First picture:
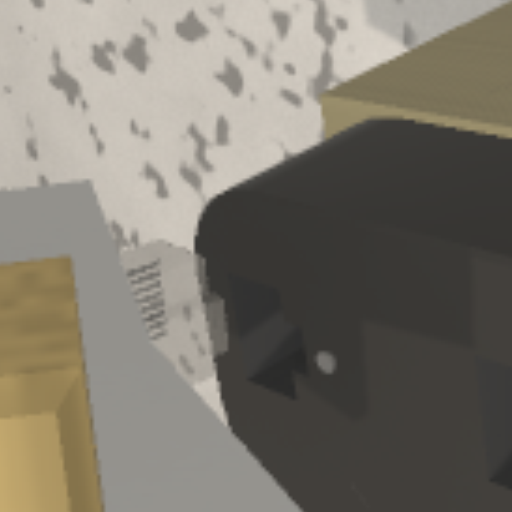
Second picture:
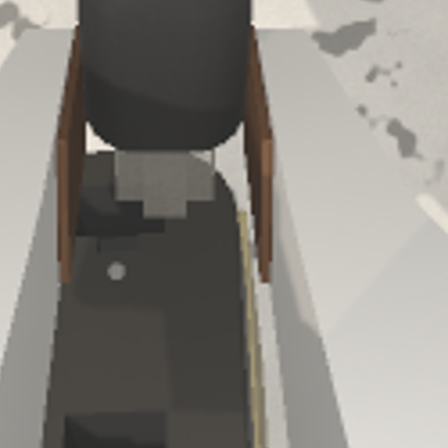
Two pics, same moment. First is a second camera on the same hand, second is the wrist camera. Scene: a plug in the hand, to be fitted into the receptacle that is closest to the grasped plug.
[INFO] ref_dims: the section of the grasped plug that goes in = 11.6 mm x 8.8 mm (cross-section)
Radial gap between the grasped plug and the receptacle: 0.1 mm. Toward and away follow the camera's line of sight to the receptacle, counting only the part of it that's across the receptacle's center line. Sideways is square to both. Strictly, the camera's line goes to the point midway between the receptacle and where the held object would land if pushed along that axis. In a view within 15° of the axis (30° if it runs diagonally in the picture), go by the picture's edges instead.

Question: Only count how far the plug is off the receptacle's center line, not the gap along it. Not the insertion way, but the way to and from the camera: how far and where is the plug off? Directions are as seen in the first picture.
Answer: 3.6 mm too close to the camera
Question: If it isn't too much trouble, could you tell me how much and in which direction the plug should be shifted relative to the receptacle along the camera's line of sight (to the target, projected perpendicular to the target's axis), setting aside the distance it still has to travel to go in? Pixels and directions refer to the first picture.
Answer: 3.6 mm away from the camera
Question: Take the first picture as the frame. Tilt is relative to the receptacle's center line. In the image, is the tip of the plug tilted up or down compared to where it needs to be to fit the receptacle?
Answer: down
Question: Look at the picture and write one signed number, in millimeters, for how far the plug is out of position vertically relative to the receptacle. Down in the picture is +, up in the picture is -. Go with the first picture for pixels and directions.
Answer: -5.7 mm
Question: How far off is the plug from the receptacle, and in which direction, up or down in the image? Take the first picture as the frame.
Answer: 5.7 mm up
